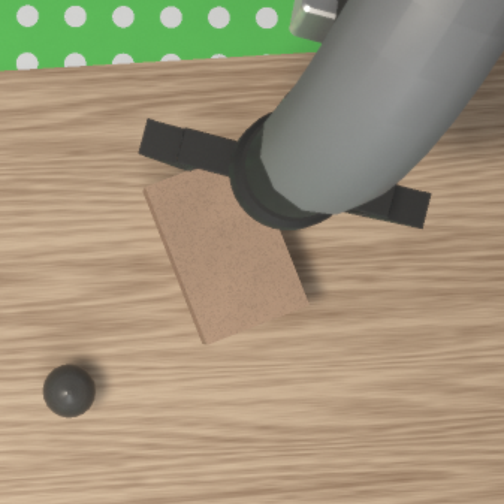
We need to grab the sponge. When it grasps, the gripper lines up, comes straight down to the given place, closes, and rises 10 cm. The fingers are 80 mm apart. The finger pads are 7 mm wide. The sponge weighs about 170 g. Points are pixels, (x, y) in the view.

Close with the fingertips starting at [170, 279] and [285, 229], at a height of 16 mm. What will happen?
It's held firmly, and lifts cleanly.
